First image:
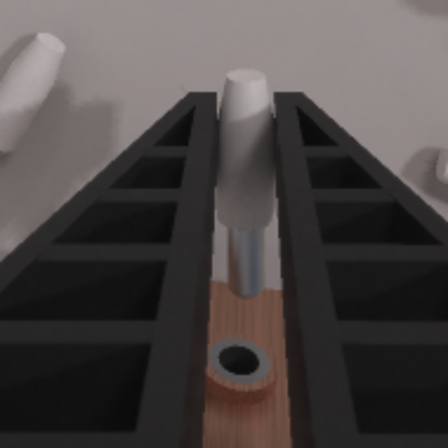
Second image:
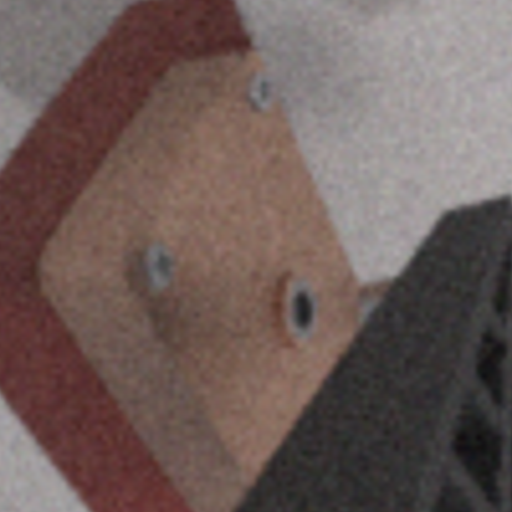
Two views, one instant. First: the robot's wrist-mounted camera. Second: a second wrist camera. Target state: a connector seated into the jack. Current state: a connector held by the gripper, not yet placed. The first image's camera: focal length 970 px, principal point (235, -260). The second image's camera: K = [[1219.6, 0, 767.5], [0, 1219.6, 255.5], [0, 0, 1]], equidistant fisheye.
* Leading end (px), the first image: (246, 291)
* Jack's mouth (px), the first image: (239, 360)
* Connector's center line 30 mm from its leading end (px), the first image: (245, 86)
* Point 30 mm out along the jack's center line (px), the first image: (268, 165)
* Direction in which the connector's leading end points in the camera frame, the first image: [0.00, 1.00, -0.01]
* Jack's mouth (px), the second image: (303, 310)
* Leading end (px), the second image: (363, 302)
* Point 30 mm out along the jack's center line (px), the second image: (486, 298)
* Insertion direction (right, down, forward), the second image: [-0.99, 0.07, 0.12]
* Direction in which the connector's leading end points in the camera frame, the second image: [-0.96, 0.23, 0.16]
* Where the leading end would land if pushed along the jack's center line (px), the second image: (303, 305)
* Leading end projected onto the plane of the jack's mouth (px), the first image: (236, 357)

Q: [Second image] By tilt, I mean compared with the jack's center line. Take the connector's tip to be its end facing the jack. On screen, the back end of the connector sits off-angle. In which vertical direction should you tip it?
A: Down

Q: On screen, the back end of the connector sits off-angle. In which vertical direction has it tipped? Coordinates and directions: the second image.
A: Up
